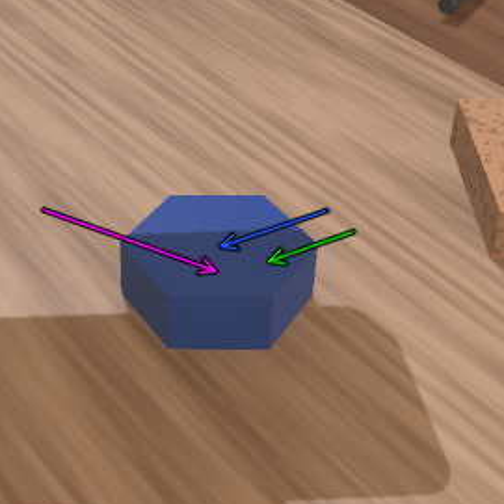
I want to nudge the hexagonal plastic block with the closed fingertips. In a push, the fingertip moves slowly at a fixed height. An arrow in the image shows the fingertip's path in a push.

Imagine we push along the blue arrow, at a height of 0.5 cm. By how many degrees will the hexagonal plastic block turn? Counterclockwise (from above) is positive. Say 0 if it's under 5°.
27
